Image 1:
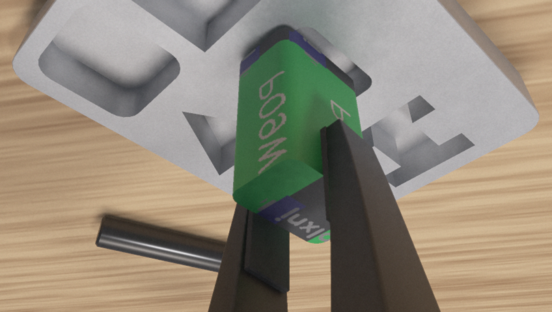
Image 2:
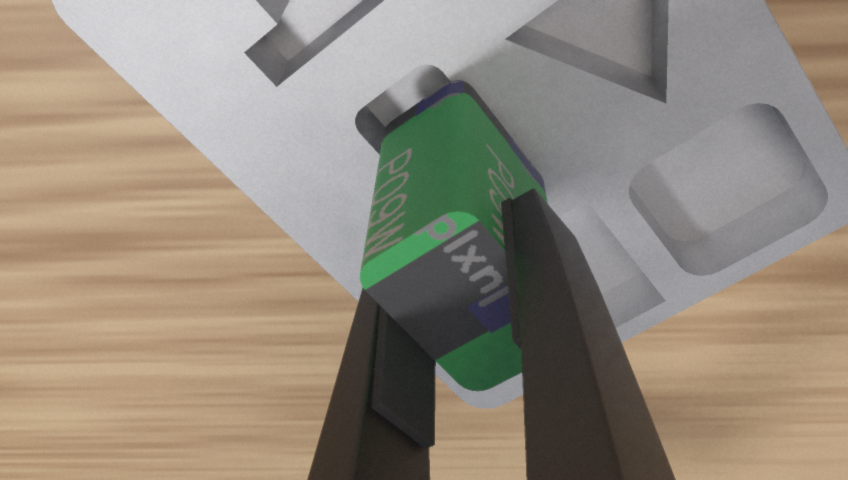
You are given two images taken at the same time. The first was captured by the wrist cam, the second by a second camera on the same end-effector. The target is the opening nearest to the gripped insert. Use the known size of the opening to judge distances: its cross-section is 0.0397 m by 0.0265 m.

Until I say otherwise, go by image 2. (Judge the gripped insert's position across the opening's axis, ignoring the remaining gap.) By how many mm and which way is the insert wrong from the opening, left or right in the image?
7 mm right
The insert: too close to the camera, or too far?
Too far
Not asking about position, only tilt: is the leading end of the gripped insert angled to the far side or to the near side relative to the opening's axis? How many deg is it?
0°
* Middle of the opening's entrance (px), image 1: [316, 74]
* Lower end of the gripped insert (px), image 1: [297, 75]
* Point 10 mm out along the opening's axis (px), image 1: [318, 92]
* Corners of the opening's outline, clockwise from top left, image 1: [254, 65], [306, 21], [377, 83], [325, 118]
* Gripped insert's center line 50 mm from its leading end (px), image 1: [303, 181]
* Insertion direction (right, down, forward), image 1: [0.00, -0.75, 0.66]
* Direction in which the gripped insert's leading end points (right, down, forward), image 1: [-0.01, -0.75, 0.66]
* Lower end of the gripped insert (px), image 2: [464, 161]
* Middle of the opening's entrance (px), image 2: [437, 146]
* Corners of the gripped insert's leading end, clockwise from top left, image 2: [375, 132], [461, 72], [551, 188], [468, 239]
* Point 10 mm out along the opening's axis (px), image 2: [437, 165]
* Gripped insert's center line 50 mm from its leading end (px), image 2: [467, 280]
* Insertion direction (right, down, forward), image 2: [0.02, -0.56, 0.83]
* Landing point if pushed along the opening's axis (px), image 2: [464, 156]
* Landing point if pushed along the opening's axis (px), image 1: [297, 70]
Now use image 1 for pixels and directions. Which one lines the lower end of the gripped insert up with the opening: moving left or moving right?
Right
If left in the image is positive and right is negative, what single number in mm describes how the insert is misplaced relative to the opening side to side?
+7 mm
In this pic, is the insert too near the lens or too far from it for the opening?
Too near
